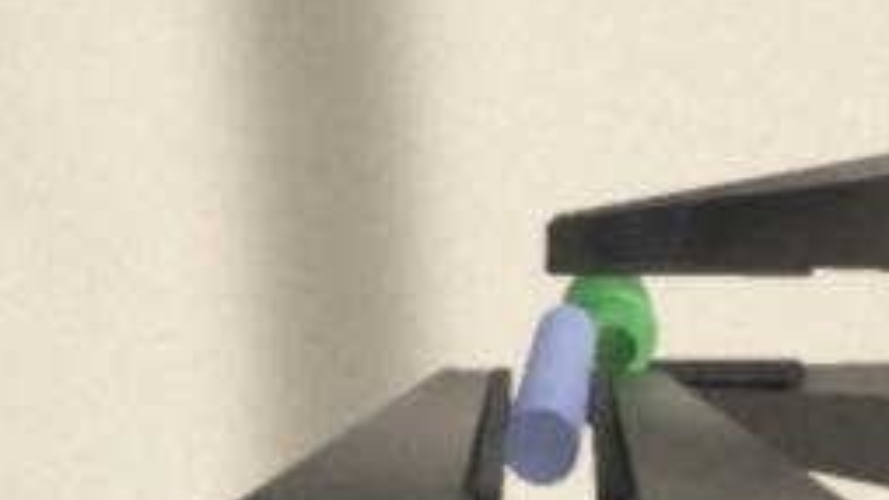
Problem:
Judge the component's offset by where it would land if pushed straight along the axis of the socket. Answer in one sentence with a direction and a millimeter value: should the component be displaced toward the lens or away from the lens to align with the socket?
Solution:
It should be displaced 3.8 mm away from the lens.
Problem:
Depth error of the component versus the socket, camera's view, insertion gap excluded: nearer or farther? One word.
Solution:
nearer
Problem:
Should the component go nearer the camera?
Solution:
No
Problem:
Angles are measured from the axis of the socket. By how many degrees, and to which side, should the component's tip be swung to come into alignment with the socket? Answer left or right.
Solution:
4 degrees, left
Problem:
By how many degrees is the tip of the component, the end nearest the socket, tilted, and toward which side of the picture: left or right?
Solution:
4° to the right
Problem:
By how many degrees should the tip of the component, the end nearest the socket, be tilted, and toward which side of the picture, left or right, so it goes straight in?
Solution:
4° to the left
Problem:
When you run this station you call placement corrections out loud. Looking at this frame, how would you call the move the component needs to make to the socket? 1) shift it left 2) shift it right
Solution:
2
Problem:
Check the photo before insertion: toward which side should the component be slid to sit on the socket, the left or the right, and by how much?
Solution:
The right, 5.5 mm
